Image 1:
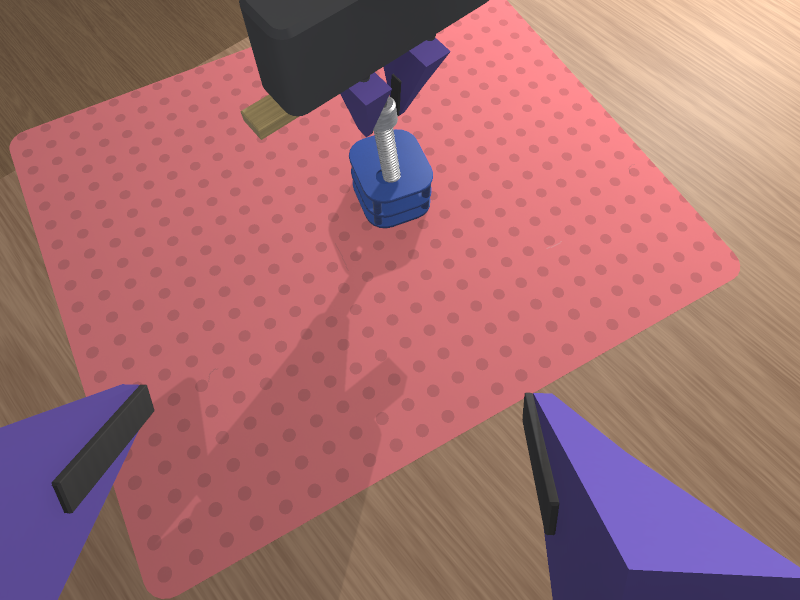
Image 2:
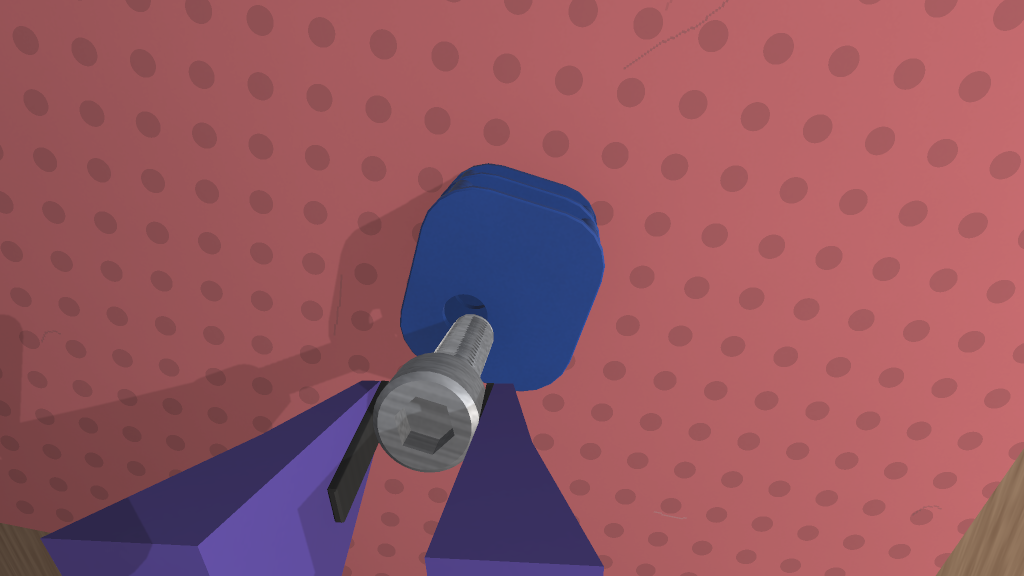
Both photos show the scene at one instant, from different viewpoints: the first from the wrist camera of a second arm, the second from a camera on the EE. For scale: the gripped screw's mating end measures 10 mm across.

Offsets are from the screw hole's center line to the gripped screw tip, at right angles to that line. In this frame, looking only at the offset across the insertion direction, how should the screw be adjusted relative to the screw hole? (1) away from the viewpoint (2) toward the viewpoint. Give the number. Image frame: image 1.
1
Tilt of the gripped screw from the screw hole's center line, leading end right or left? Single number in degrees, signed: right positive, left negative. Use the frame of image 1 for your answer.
7
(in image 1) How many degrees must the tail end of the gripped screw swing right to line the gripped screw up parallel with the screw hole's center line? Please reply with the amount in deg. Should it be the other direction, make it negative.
7
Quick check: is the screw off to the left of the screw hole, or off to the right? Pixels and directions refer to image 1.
It's off to the right.
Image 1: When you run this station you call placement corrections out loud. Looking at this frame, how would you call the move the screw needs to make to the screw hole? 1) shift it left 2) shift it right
1
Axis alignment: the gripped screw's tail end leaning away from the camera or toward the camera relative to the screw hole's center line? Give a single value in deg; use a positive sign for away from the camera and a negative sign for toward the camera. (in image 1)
10
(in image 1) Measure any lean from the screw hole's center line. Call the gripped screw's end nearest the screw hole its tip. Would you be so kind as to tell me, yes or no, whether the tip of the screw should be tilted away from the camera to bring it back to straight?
Yes
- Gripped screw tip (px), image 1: [391, 176]
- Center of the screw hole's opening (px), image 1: [384, 176]
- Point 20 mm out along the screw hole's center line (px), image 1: [384, 152]
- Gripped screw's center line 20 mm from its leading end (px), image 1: [386, 147]
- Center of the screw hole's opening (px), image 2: [465, 315]
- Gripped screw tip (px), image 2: [472, 335]
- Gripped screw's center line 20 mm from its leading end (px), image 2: [456, 364]
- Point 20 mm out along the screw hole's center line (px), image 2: [448, 360]
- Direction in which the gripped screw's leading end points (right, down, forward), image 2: [0.08, -0.19, 0.98]
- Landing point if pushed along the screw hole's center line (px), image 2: [473, 330]
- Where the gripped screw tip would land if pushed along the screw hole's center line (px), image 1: [391, 178]
